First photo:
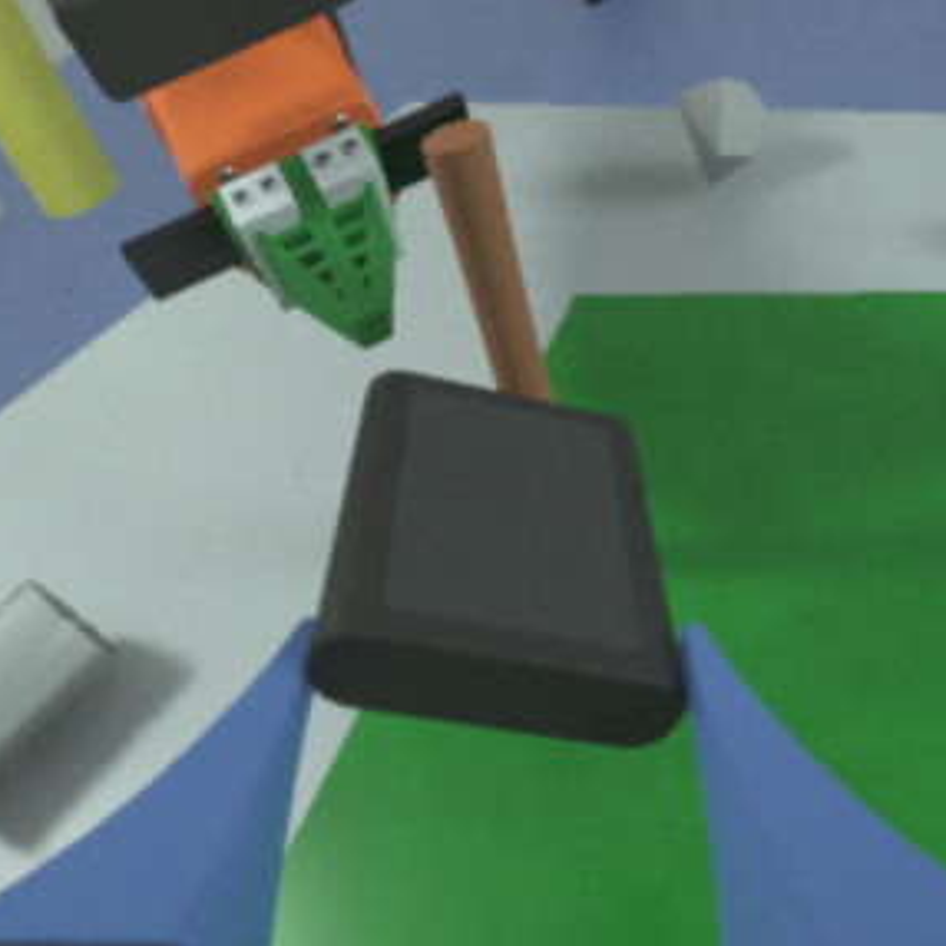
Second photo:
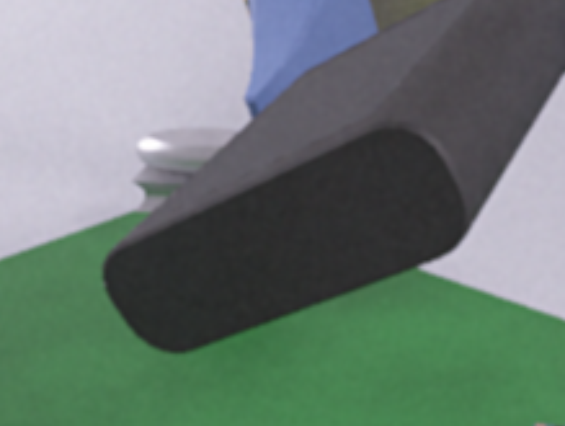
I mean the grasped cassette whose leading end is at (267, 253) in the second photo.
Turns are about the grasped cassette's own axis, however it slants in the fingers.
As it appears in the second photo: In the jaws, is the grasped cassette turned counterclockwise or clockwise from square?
counterclockwise
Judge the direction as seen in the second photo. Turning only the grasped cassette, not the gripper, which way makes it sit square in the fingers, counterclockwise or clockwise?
clockwise
